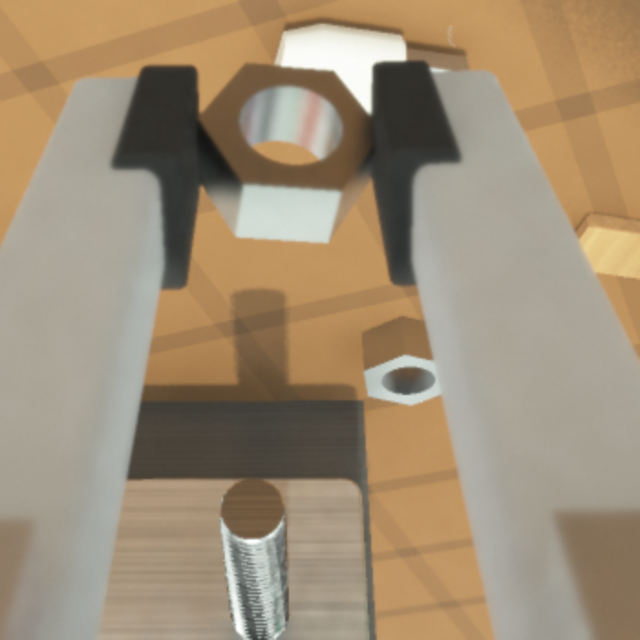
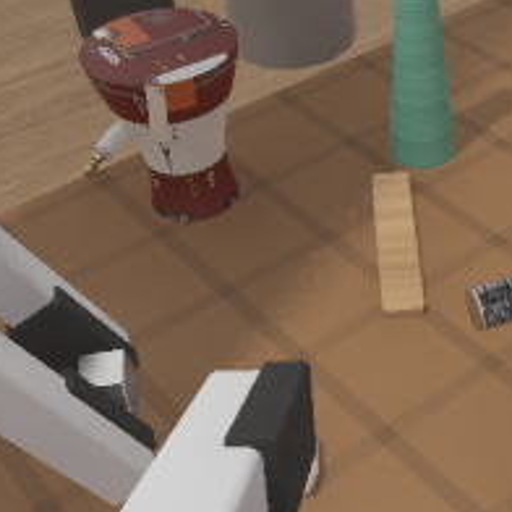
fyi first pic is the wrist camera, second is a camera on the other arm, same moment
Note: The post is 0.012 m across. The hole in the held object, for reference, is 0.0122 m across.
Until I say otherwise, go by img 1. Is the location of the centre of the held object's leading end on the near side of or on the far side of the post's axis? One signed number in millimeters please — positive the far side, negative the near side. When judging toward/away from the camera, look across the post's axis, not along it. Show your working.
Img 1: leading end at [280, 178], post at [252, 509]
Img 2: leading end at [133, 394], post at [473, 309]
Let g be the gap along the axis, d the offset away from img 1's camera, and s the offset to the right in img 1
s ≈ 6.5 mm
In img 1 it looks 38.4 mm out along the axis: 0.42 g + 0.91 d - 0.03 s = 38.4
In img 2 it looks 83.7 mm out along the axis: 0.96 g + 0.18 d + 0.2 s = 83.7
Solving: g = 85.3 mm, d = 3.1 mm
So: 3.1
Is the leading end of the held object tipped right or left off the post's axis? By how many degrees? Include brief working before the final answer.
Leading end at [280, 178]
10 mm back along its center line: [291, 125]
If it were straight, that would be at [279, 124]
The difference has a component of 11.6 px right
At about 8.44 px/mm, that's 11.6 / 8.44 = 1.4 mm
Its rear end leans asin(1.4 / 10) = 8° that way, so its leading end points left
So: left, 8 degrees
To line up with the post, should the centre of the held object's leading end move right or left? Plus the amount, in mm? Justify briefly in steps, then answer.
Leading end at [280, 178], post at [252, 509]
Gap along the axis ≈ 84.9 mm
Pushed straight on, it lands at [288, 488]
Its miss has a component of 37.1 px right
Scale that way ≈ 5.74 px/mm
Offset = 37.1 / 5.74 = 6.5 mm
So: left, 6.5 mm
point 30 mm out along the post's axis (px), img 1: [245, 423]
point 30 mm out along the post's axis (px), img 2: [359, 340]
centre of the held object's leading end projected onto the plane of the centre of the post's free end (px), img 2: [464, 305]
